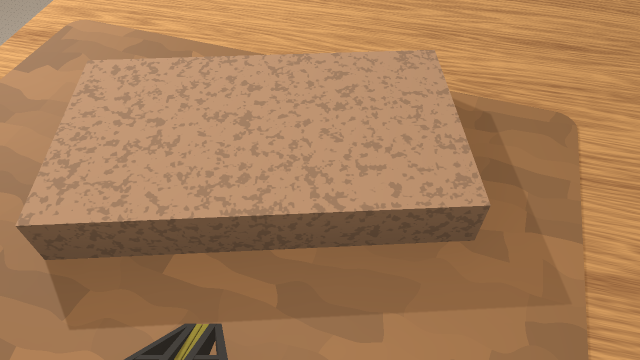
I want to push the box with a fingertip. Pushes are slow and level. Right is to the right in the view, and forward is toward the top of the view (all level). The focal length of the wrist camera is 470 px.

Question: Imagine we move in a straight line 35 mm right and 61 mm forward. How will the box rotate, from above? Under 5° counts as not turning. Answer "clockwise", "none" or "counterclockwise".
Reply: counterclockwise
